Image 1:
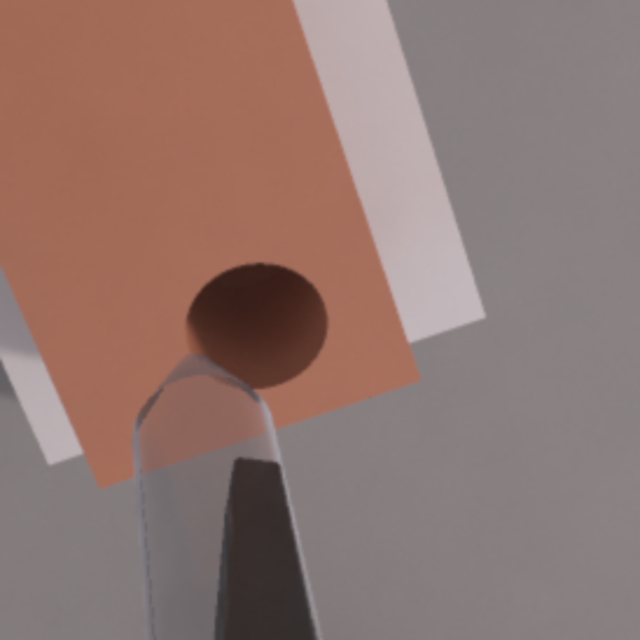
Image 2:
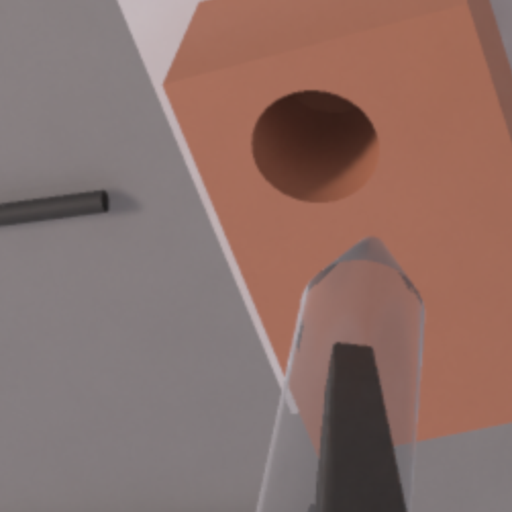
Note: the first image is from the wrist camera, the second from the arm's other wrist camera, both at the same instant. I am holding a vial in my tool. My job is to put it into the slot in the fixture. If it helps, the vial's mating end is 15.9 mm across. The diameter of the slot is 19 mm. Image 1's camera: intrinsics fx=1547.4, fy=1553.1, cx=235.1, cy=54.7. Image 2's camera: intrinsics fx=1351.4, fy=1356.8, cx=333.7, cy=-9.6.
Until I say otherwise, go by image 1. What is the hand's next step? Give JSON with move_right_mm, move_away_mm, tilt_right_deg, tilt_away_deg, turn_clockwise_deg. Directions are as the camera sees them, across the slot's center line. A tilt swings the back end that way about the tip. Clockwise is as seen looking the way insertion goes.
{"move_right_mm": 8.7, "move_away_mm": 6.4, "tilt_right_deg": -1, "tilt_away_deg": 0, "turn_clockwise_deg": 0}
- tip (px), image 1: (192, 367)
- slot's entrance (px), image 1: (256, 327)
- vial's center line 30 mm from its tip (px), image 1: (216, 525)
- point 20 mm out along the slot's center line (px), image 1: (273, 412)
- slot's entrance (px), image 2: (315, 147)
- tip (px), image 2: (371, 248)
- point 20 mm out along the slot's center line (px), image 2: (300, 222)
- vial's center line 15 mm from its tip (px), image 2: (362, 316)
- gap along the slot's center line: 17.6 mm
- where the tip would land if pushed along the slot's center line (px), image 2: (378, 180)
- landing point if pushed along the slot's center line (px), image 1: (184, 295)
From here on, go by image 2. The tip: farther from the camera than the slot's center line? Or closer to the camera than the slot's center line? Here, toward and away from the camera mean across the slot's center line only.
farther
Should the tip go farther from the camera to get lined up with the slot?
no
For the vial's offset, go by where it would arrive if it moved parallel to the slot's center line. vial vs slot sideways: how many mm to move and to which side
10.1 mm, left
